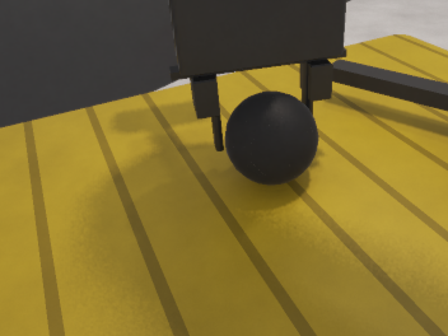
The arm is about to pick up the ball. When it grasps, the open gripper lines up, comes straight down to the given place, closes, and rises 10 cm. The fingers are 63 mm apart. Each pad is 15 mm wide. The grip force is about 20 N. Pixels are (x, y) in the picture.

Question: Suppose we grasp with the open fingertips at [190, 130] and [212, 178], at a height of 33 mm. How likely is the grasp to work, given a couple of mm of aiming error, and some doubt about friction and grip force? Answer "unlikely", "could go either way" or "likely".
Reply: unlikely
